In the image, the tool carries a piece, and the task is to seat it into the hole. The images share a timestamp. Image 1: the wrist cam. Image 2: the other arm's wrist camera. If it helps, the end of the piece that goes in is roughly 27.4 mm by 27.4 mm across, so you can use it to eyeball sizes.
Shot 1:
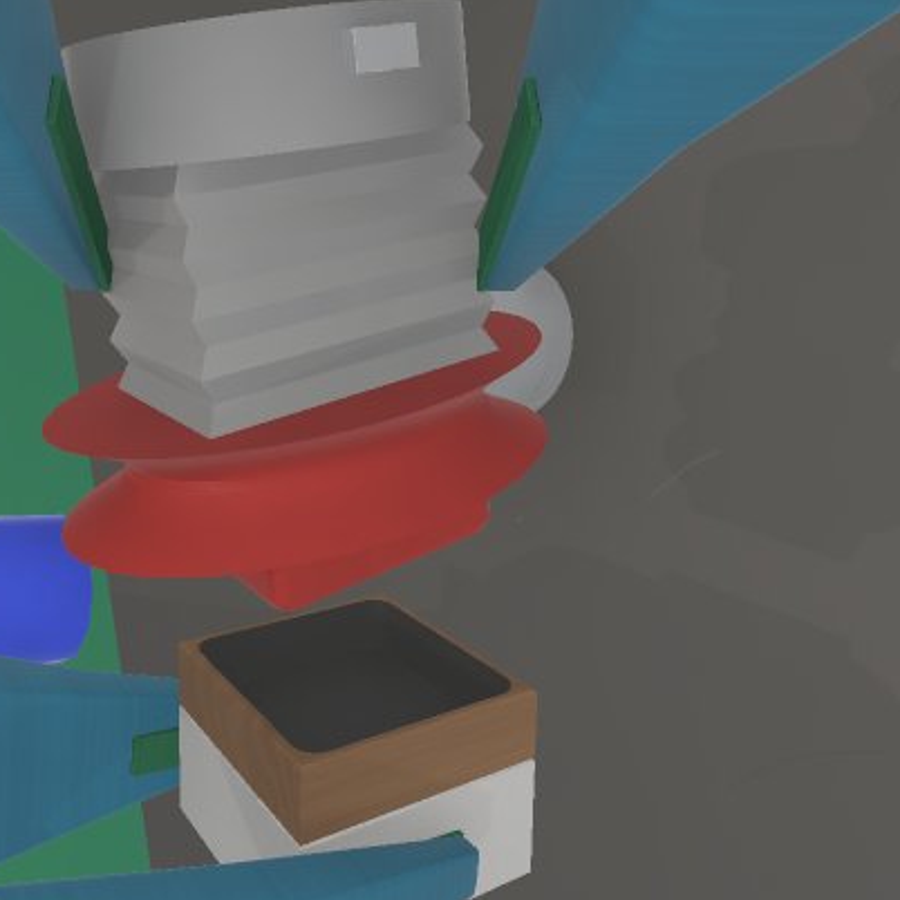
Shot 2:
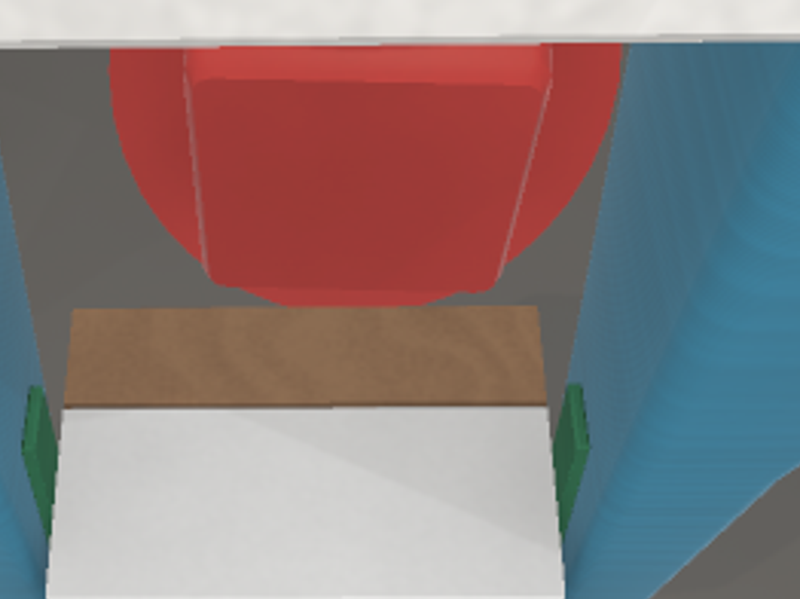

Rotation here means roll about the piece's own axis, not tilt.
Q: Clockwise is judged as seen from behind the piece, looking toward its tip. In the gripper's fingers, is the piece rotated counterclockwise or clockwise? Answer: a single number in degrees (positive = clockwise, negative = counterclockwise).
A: -30.5

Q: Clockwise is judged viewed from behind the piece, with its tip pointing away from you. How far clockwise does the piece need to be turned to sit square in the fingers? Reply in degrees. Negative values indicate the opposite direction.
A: 30.5
